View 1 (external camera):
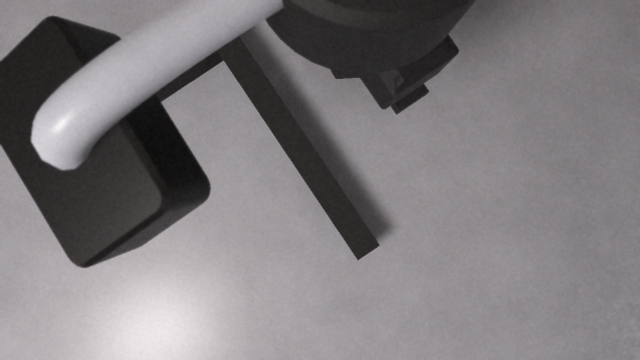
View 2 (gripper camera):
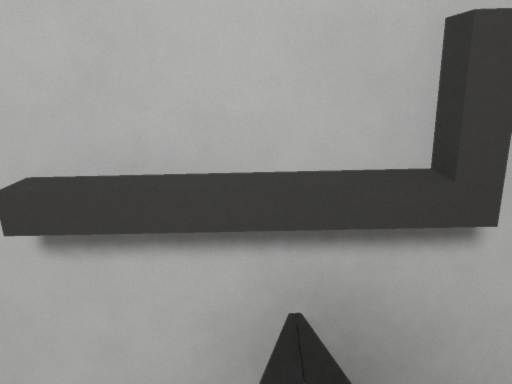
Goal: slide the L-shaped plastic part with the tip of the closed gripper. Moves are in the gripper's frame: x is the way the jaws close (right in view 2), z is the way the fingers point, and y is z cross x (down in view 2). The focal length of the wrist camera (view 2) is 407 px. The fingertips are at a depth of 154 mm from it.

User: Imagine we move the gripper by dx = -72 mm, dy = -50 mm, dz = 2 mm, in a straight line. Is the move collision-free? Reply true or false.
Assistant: false

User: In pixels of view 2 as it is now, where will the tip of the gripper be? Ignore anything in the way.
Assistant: (86, 196)

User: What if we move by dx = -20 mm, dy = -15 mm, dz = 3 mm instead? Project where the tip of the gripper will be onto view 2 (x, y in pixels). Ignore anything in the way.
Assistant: (241, 279)
